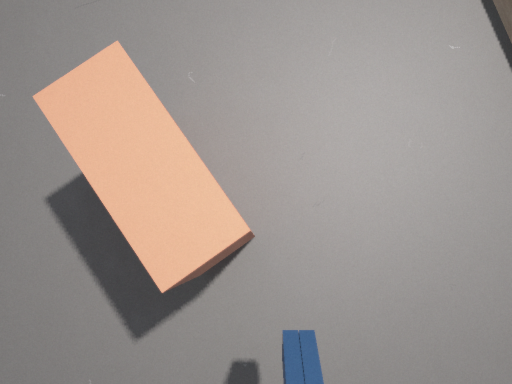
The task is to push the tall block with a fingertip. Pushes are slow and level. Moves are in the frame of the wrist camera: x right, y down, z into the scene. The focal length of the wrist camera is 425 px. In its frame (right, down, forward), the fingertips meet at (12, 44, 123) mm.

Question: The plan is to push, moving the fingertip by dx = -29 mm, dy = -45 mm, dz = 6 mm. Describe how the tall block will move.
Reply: It slides, and turns counterclockwise by about 10° (seen from above).

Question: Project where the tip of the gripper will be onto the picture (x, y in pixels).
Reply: (199, 189)

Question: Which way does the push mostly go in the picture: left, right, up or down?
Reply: up

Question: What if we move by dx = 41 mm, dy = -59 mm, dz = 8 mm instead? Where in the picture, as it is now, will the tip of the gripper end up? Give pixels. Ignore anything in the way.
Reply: (428, 141)

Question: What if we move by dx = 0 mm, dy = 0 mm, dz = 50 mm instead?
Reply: (285, 299)

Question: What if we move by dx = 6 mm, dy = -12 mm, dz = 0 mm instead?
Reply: (319, 302)
